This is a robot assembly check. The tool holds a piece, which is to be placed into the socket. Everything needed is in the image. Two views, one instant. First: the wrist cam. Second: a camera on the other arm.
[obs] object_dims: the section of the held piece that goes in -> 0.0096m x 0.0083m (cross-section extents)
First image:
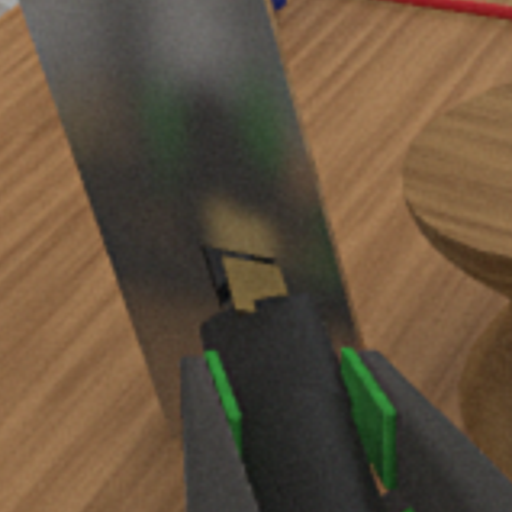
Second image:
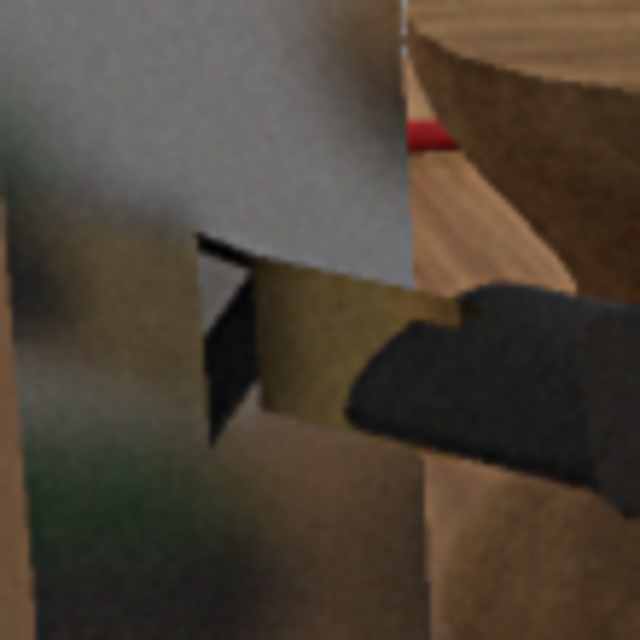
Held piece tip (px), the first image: (245, 274)
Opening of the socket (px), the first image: (233, 271)
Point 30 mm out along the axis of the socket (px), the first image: (264, 389)
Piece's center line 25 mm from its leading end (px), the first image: (273, 372)
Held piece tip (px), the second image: (284, 317)
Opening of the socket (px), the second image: (245, 320)
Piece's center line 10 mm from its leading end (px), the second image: (423, 349)
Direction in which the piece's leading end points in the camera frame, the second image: [-0.80, -0.09, 0.59]
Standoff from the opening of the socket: 1.4 mm
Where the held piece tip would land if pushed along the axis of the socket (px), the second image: (265, 313)
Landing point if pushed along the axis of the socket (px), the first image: (244, 269)
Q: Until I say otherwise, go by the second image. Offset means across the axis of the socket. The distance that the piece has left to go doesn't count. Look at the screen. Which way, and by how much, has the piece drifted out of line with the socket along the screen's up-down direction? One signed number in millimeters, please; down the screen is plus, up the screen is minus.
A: -0.7 mm
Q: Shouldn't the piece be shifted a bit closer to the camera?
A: Yes
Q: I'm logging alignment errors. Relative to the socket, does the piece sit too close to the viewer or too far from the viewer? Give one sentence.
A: It sits too far from the viewer.
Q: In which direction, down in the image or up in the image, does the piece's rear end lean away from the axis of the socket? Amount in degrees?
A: 0.6 degrees down
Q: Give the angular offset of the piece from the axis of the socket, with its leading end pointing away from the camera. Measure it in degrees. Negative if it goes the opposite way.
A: -0.2
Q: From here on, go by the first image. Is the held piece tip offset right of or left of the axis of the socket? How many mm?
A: 1.9 mm right
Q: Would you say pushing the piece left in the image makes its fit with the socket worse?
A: No
